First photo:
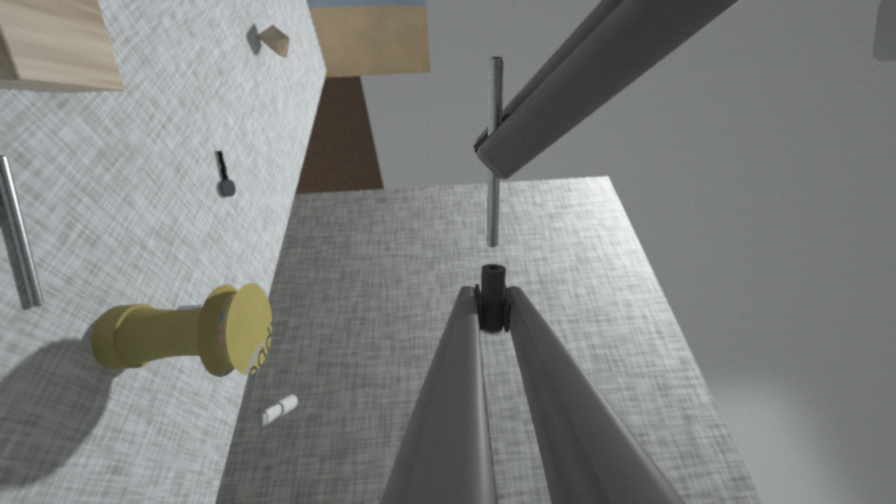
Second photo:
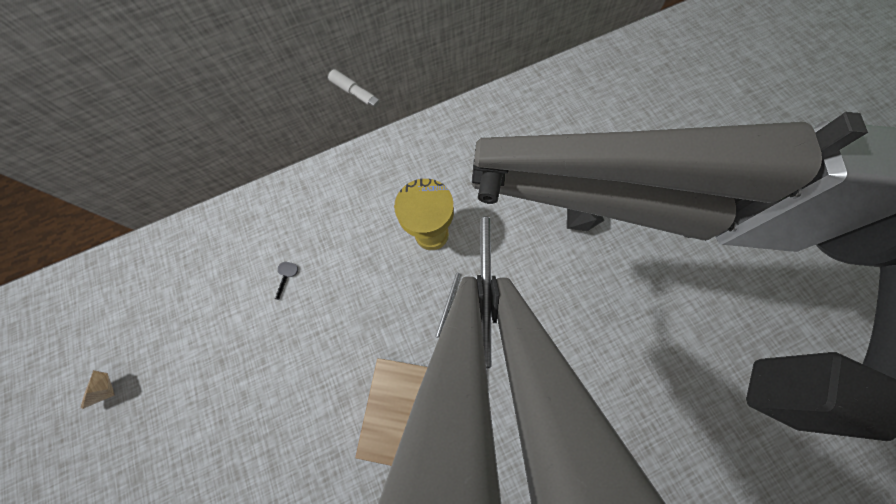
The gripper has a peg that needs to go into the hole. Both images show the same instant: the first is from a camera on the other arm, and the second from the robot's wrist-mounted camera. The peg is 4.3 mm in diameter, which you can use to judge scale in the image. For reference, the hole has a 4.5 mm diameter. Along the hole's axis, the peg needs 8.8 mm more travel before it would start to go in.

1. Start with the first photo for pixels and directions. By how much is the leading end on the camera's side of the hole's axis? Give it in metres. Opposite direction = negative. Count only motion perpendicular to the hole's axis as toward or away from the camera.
+0.0007

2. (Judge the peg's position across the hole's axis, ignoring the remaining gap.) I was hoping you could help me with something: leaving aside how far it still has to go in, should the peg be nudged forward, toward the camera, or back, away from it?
back

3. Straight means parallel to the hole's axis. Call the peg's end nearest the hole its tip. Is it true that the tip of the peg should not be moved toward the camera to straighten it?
No

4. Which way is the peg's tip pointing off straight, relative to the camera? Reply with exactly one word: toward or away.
away

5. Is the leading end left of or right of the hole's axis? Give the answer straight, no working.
left
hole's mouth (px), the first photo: [493, 268]
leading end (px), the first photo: [492, 245]
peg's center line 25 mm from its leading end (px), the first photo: [493, 178]
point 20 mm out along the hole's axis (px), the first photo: [495, 215]
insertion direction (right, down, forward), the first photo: [0.00, 0.96, 0.28]
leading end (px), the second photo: [485, 217]
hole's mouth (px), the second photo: [487, 198]
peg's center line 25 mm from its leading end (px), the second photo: [485, 273]
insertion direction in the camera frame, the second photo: [0.20, -0.91, 0.36]
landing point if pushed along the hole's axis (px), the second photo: [488, 199]
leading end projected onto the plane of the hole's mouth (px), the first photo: [491, 268]
